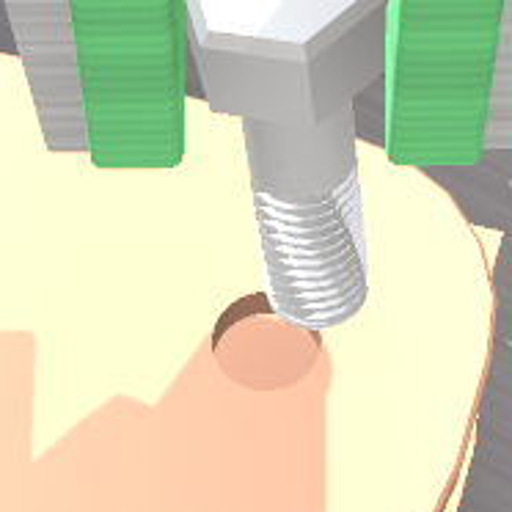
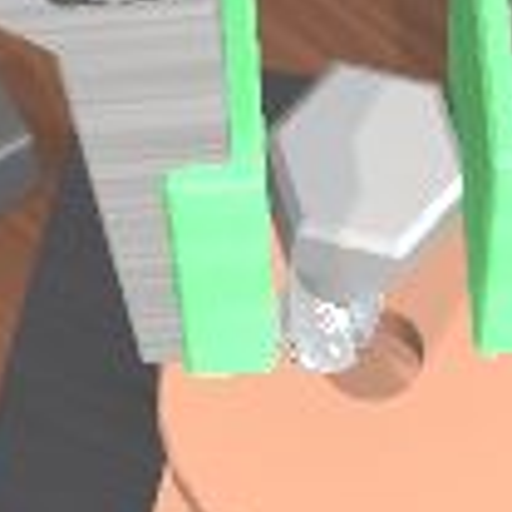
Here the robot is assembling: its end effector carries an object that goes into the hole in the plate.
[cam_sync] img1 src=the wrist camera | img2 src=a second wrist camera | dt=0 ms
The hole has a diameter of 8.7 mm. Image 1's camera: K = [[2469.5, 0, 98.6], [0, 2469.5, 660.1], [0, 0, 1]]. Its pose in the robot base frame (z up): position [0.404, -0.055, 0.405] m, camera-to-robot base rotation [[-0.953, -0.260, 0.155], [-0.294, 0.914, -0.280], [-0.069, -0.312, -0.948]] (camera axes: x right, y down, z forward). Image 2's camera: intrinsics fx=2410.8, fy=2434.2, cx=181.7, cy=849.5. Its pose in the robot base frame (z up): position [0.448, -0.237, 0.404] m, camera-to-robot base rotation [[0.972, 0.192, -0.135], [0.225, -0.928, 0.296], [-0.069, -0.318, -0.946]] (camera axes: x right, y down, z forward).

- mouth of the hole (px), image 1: [266, 340]
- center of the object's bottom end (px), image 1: [318, 291]
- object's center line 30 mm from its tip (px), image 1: [284, 9]
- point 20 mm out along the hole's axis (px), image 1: [265, 218]
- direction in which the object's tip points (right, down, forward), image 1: [0.15, 0.49, 0.86]
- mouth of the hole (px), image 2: [372, 353]
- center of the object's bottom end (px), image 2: [324, 327]
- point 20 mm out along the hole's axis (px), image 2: [373, 216]
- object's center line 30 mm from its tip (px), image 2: [363, 172]
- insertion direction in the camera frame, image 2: [0.07, 0.32, 0.95]
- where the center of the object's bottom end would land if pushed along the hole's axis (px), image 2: [325, 368]
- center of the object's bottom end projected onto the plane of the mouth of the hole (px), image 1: [316, 328]
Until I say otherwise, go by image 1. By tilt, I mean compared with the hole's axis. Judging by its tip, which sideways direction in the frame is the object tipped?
Right
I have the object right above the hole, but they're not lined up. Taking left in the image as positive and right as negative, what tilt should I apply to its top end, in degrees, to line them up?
-5°
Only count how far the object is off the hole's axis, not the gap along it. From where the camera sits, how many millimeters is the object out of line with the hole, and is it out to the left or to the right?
4.0 mm, to the right
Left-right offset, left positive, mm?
-4.0 mm
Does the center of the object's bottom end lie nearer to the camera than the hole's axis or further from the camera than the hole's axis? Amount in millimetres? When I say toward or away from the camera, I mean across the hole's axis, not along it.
further, 1.1 mm
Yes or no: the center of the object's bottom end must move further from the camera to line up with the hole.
no
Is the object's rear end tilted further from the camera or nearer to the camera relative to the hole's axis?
further
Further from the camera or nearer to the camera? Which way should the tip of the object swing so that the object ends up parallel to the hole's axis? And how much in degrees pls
further, 11°
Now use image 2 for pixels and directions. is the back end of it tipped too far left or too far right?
right
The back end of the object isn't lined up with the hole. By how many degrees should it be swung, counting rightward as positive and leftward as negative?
-6°
